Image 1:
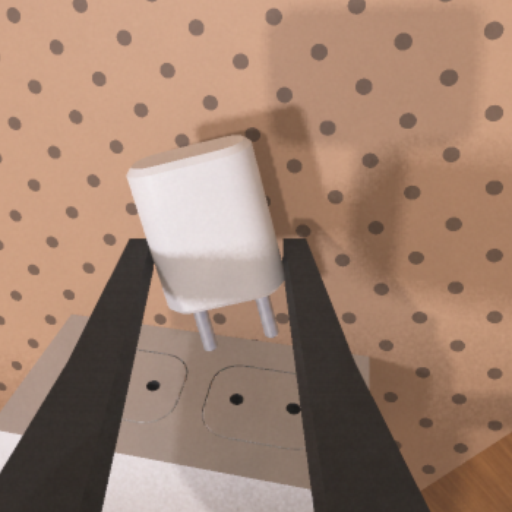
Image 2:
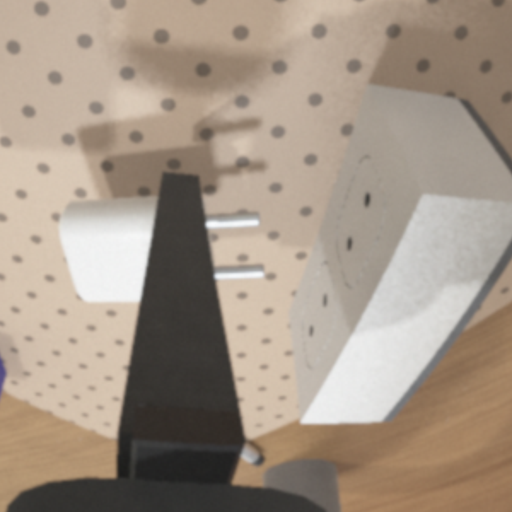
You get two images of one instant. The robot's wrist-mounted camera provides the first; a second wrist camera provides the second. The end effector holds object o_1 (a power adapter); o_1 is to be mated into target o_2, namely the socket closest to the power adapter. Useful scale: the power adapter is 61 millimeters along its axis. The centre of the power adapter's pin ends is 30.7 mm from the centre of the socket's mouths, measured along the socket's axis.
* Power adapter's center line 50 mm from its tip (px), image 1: [197, 188]

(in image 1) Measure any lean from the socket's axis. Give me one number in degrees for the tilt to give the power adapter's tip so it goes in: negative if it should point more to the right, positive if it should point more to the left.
+15°
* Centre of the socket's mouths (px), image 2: [358, 222]
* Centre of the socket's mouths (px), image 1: [264, 403]

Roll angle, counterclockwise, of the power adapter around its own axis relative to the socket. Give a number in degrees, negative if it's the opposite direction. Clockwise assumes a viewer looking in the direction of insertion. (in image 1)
12
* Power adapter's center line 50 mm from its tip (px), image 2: [106, 251]
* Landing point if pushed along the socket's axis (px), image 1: [241, 416]
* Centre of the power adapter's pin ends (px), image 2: [262, 245]
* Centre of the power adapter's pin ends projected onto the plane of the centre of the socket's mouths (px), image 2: [356, 252]
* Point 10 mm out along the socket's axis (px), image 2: [328, 220]
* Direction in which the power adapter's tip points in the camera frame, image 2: [0.98, -0.07, -0.19]

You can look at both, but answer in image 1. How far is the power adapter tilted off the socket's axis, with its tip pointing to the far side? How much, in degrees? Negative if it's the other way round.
-7
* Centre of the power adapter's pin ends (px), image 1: [241, 341]

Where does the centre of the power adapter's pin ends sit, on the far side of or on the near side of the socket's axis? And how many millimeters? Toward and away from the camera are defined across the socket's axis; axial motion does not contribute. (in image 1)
Near side, 5.6 mm

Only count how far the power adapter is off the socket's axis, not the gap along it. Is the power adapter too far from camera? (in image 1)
No
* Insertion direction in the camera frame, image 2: [0.99, 0.11, 0.03]

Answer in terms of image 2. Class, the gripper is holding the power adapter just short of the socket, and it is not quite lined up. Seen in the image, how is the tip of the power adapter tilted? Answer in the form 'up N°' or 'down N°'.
up 9°

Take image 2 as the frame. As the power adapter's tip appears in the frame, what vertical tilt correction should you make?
Tip tilted down

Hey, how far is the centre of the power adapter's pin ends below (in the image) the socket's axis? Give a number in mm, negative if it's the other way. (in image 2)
9.5
